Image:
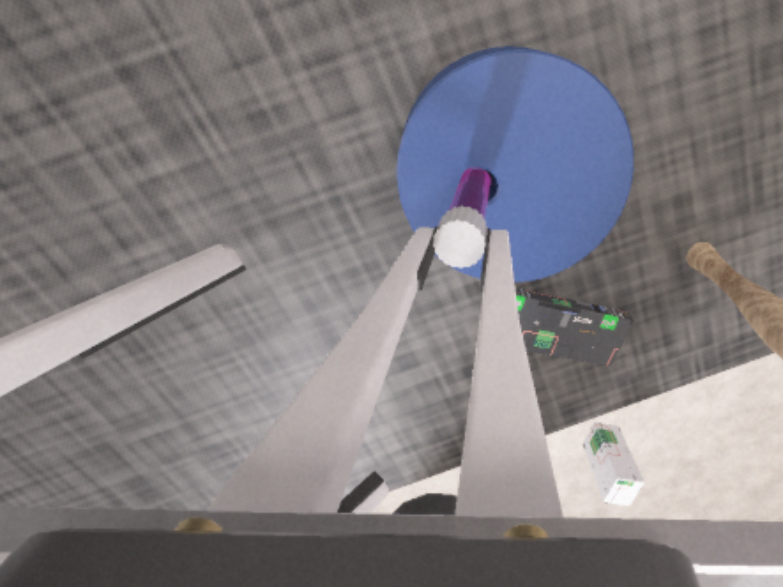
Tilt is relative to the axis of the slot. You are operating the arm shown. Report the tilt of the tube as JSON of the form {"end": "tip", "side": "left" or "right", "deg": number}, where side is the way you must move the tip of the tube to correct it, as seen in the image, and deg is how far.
{"end": "tip", "side": "left", "deg": 9}

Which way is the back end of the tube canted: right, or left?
It's canted left.

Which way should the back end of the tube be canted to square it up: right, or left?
It should be canted right.

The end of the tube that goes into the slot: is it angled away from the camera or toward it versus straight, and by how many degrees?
Away from the camera, 3°

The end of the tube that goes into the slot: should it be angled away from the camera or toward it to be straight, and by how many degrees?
Toward the camera, 3°

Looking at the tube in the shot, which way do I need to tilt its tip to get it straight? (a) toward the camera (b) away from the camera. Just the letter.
a

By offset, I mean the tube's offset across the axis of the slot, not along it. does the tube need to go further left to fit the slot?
no

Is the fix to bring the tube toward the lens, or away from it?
Away from the lens, 5 mm.
